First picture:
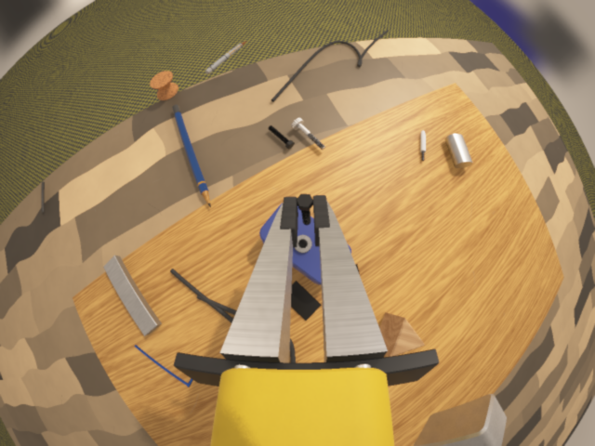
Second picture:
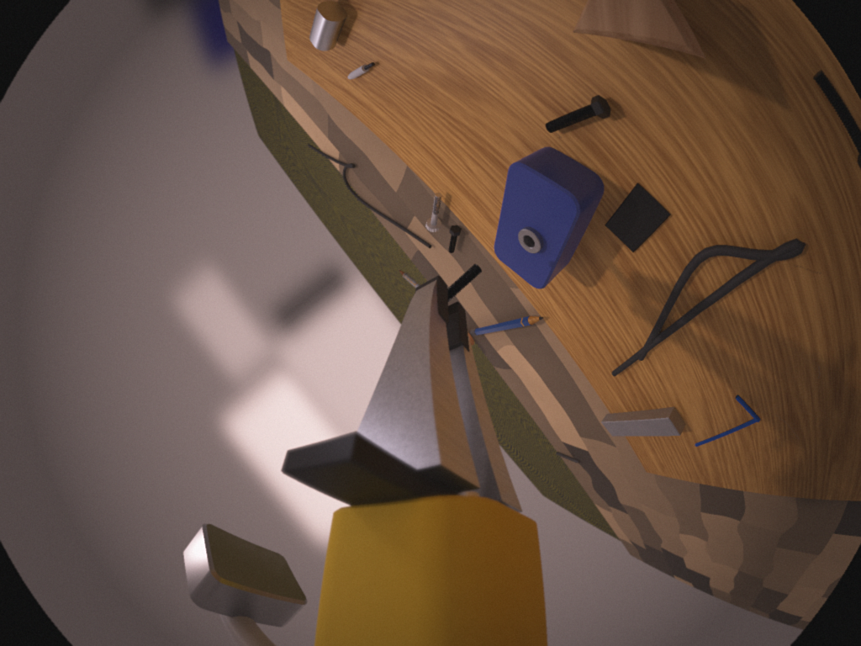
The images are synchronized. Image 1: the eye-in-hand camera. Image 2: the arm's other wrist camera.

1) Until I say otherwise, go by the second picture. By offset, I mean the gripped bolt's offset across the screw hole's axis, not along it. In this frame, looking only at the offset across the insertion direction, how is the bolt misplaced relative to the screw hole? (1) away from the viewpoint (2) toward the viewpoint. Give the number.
1
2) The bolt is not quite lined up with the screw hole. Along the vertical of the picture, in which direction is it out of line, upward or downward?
Upward
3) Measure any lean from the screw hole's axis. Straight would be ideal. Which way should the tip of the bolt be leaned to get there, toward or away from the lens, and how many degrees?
Away from the lens, 11.2°
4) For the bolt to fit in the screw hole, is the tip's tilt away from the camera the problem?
No
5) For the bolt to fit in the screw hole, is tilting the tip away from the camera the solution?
Yes
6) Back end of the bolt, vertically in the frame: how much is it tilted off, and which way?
3.2°, down
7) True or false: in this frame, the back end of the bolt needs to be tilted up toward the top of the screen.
True
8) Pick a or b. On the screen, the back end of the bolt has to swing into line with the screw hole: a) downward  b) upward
b
